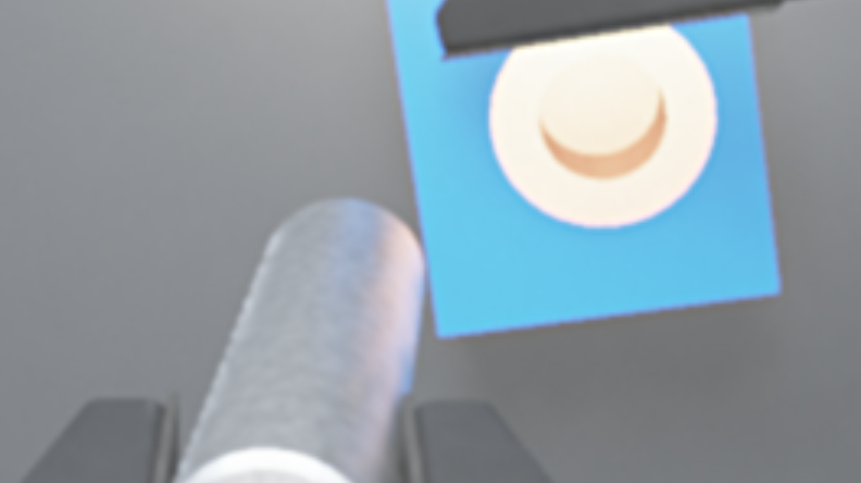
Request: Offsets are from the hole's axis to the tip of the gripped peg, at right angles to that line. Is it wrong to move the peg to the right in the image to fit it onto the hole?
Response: No
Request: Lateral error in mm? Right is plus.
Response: -28.9 mm
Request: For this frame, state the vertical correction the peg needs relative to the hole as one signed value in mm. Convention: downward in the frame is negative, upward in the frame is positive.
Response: +2.4 mm
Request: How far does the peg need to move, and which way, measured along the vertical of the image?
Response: 2.4 mm toward the top
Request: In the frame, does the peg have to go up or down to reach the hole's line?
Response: It has to go up in the frame.
